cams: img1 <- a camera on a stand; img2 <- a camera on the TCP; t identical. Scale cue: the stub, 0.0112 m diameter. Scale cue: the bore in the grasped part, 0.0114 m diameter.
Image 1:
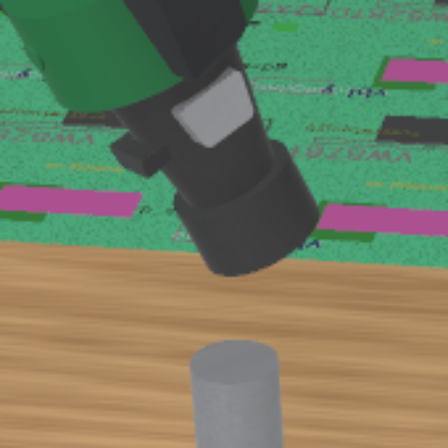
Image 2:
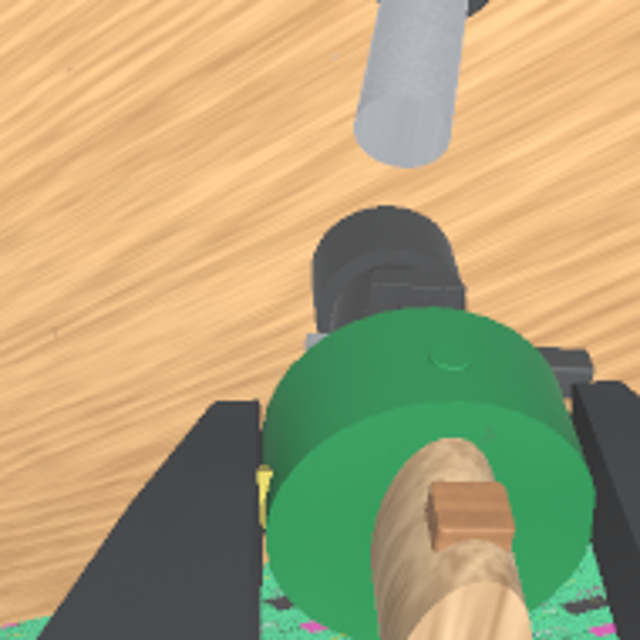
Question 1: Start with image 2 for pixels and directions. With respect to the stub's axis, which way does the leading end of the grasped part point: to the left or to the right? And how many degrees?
10.7° left
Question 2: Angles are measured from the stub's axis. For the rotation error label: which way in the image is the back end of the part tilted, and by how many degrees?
Right, 10.7°
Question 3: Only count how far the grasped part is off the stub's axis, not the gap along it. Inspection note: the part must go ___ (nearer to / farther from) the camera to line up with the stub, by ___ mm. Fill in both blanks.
Nearer to, 6 mm
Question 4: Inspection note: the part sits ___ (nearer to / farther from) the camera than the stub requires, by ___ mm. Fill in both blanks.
Farther from, 6 mm
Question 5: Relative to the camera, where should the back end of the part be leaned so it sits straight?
Away from the camera
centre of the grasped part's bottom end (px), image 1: (263, 238)
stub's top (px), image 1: (234, 361)
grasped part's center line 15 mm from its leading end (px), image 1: (209, 140)
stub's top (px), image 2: (401, 133)
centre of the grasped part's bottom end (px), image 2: (382, 267)
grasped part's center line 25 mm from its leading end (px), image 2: (408, 405)
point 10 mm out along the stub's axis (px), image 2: (390, 196)
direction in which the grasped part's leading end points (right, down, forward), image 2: [-0.03, -0.40, 0.92]
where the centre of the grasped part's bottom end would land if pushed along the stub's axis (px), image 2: (400, 167)
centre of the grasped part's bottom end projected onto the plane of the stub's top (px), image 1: (270, 346)
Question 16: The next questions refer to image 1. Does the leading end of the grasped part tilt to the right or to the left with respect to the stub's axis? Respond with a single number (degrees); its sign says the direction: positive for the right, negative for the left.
22.9
